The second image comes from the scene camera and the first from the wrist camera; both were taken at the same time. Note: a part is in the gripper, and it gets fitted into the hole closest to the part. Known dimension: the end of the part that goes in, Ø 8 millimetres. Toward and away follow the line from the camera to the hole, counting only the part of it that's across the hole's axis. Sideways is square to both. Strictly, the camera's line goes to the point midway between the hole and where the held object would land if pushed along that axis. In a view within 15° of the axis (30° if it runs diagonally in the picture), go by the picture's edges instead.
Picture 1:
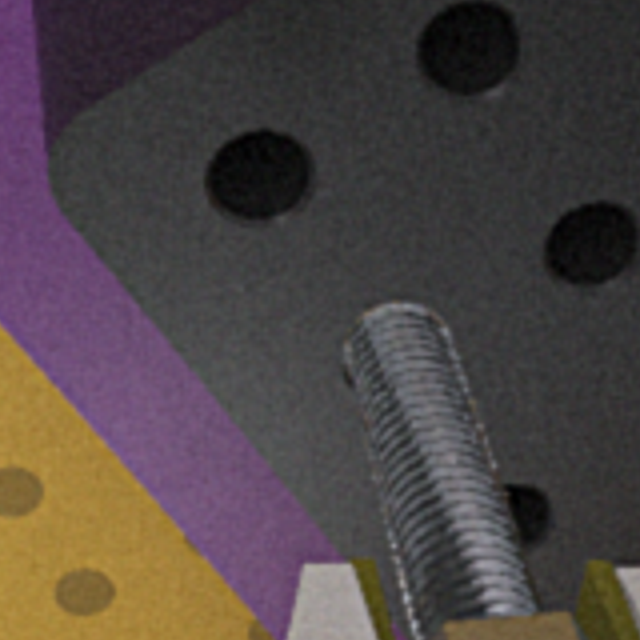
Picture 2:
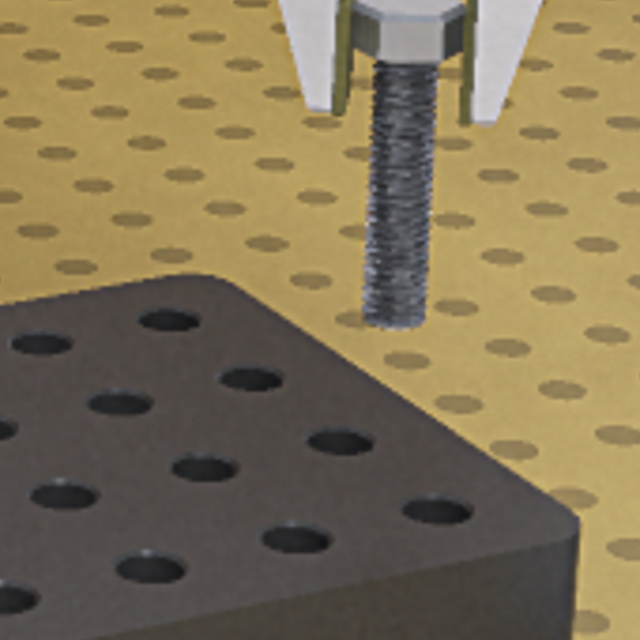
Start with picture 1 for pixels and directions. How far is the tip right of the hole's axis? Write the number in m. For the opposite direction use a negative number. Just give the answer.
+0.0061

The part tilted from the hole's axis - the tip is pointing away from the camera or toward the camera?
toward

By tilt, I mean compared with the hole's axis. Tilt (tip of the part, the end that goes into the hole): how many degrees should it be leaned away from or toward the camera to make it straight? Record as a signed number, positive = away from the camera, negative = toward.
2.0°
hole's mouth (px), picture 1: [261, 179]
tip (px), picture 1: [395, 345]
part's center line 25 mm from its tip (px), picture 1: [466, 580]
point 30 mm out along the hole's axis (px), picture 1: [317, 386]
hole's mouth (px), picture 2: [436, 508]
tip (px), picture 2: [393, 319]
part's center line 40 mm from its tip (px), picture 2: [409, 6]
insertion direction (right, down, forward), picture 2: [0.03, 0.94, 0.33]
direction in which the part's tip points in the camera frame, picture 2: [0.02, 0.96, 0.29]
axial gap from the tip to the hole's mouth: 0.0249 m
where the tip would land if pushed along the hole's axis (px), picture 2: [383, 503]
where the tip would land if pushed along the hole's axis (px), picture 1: [339, 180]

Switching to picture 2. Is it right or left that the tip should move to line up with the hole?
right
